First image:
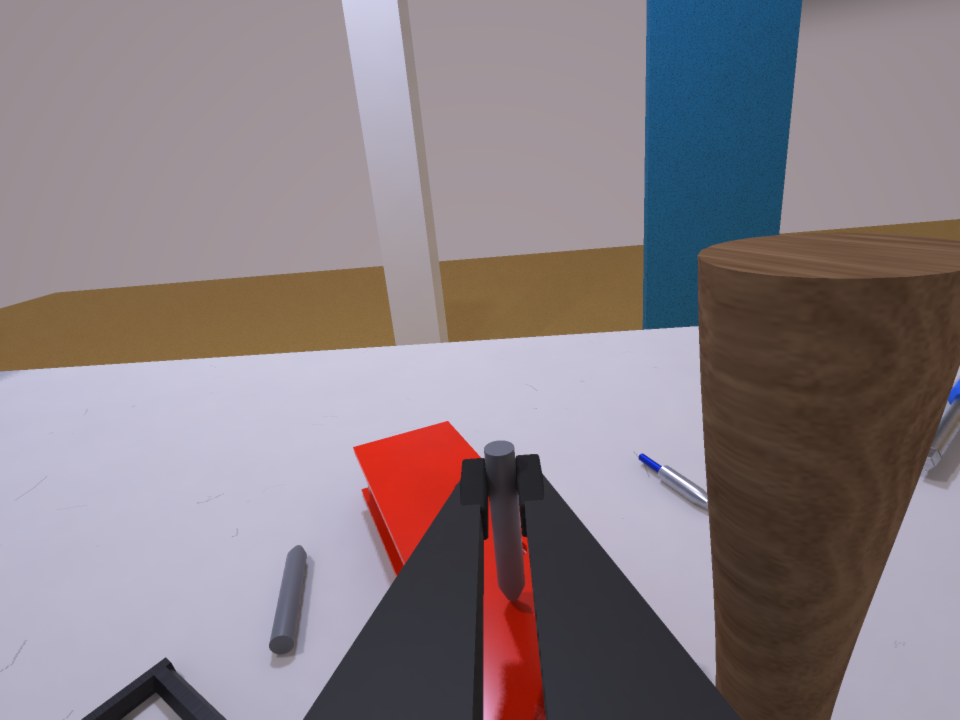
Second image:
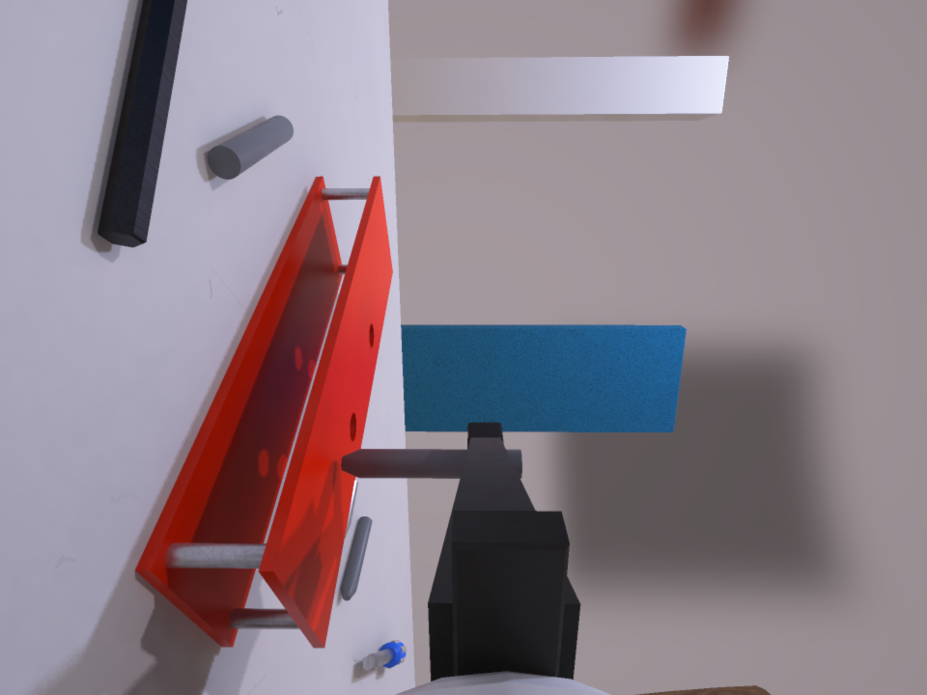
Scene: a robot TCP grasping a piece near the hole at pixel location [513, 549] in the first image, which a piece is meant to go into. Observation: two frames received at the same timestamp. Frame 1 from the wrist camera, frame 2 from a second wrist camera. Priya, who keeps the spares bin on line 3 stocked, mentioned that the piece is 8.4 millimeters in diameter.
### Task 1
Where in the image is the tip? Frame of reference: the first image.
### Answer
[512, 595]

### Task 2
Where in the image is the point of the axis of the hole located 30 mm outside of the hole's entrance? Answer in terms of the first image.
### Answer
[506, 475]

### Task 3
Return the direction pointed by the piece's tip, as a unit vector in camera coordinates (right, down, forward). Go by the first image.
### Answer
[0.09, 0.93, 0.34]

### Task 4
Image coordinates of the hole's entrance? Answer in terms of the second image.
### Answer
[353, 427]

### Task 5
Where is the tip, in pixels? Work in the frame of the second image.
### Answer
[342, 463]

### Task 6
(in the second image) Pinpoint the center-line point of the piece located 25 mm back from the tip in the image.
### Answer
[428, 463]

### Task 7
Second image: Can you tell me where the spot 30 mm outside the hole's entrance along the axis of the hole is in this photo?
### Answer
[442, 427]

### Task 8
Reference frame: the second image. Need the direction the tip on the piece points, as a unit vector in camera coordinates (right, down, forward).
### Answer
[-1.00, 0.00, 0.01]

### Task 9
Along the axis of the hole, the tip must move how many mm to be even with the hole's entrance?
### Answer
2.1 mm

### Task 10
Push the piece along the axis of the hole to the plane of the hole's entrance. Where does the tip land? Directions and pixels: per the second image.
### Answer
[335, 463]

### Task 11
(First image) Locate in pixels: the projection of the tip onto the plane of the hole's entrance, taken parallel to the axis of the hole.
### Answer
[513, 601]

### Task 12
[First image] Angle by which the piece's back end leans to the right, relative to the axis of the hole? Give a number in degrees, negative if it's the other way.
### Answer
0

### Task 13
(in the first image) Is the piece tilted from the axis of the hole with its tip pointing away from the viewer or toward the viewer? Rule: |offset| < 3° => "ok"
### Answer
ok

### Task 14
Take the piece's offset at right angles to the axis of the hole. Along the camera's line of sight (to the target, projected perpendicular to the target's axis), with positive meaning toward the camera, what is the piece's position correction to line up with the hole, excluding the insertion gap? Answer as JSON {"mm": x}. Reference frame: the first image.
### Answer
{"mm": -23.4}
